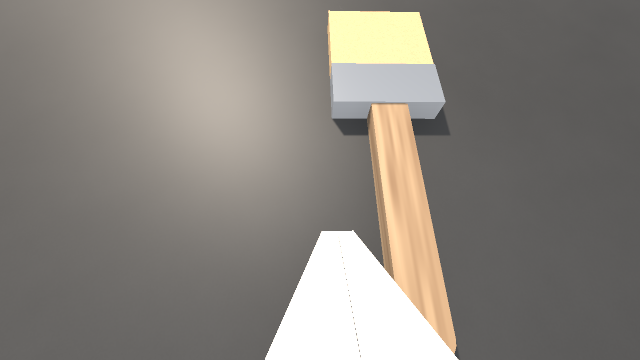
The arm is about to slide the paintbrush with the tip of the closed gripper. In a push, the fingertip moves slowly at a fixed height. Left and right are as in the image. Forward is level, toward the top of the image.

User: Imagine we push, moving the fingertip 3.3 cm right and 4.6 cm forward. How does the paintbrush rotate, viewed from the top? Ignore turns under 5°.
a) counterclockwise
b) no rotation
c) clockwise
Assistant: a
